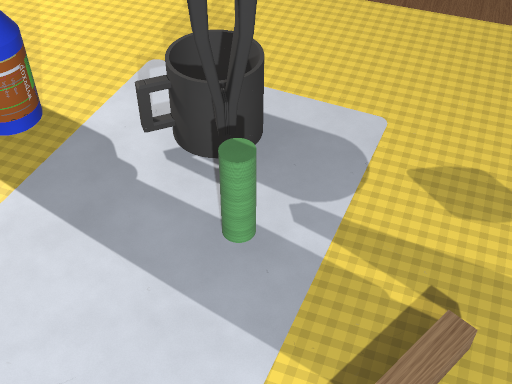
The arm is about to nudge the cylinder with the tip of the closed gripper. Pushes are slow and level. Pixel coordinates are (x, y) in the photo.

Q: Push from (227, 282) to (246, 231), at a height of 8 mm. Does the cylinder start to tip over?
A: No.

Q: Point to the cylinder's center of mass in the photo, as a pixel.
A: (238, 192)
